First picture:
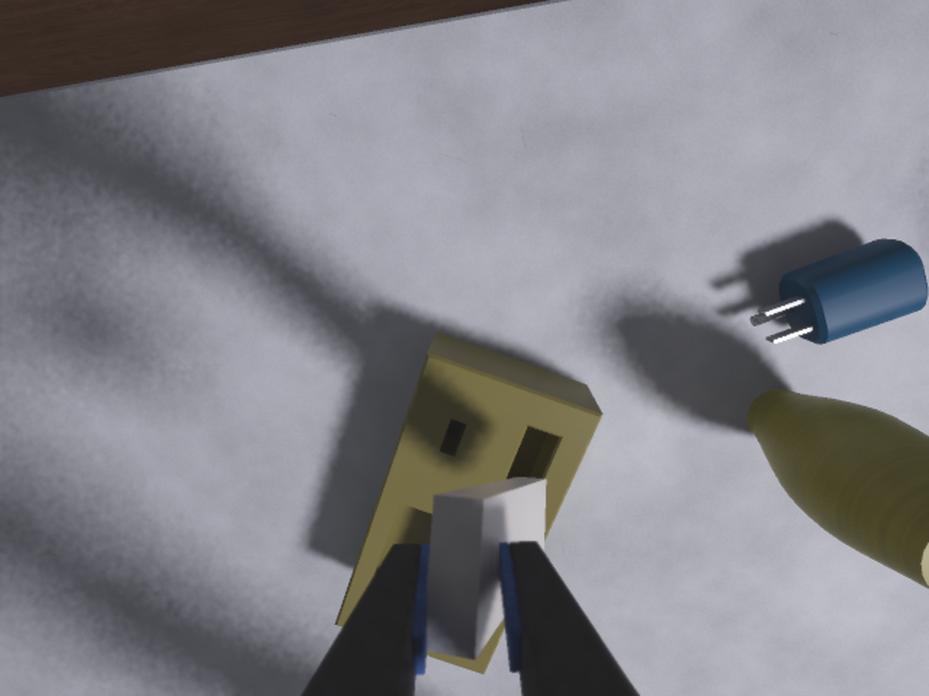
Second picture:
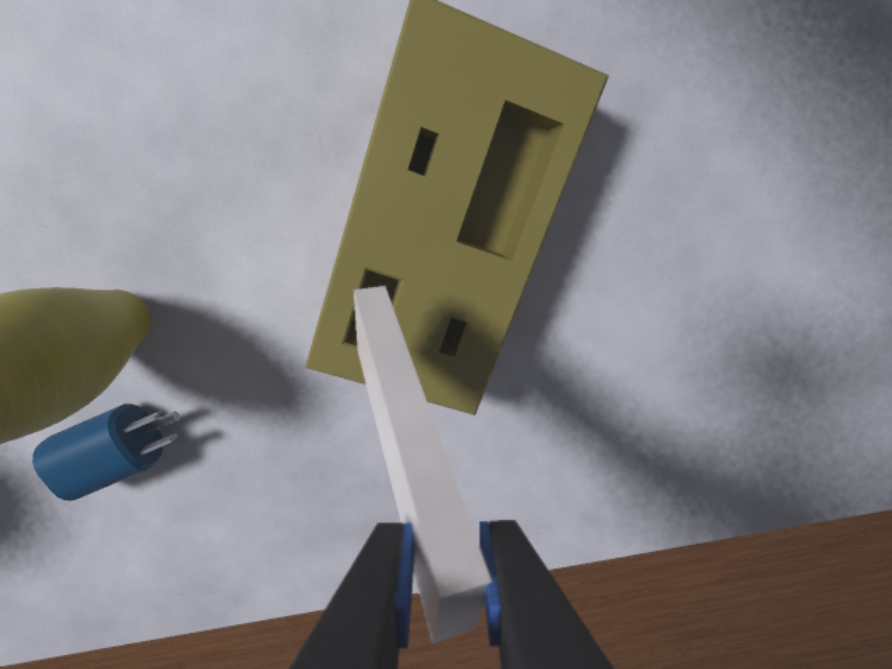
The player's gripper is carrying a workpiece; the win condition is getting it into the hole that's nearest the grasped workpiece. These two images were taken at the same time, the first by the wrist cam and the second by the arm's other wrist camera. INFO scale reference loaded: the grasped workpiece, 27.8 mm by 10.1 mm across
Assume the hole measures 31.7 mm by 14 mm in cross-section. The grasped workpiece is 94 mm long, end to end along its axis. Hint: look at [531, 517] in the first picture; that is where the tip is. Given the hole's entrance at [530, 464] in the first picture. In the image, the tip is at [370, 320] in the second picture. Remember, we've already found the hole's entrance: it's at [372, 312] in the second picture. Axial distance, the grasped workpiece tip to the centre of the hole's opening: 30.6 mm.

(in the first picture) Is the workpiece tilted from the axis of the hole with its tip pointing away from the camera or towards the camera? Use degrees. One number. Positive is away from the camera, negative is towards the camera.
28
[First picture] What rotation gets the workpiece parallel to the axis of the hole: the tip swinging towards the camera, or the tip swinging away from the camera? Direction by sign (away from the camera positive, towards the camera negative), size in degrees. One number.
-28
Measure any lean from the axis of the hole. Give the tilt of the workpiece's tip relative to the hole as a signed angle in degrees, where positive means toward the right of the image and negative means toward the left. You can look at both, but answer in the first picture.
+9°
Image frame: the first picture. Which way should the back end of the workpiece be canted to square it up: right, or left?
It should be canted right.
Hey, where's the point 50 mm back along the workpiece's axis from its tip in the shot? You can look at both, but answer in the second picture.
[406, 440]
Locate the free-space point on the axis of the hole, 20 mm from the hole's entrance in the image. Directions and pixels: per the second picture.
[369, 326]
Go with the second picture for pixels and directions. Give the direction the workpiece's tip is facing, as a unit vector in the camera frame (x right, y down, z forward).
[-0.30, -0.66, 0.69]
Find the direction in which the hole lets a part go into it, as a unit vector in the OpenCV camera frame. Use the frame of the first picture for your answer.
[0.06, -0.25, 0.97]
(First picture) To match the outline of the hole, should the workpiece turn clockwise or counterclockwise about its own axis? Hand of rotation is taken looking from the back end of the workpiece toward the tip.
clockwise
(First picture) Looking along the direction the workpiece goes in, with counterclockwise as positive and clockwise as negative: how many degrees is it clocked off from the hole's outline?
20°
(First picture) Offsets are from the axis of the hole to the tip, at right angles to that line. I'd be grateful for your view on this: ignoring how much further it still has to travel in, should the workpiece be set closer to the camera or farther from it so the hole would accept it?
closer
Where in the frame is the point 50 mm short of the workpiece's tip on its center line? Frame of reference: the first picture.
[502, 537]
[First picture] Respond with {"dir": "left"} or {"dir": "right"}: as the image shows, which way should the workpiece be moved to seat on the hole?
{"dir": "right"}
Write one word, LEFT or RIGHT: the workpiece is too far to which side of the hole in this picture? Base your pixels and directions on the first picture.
LEFT
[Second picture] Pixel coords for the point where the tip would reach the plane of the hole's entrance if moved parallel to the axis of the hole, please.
[375, 300]
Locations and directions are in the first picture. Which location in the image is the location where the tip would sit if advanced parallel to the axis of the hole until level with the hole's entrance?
[526, 475]
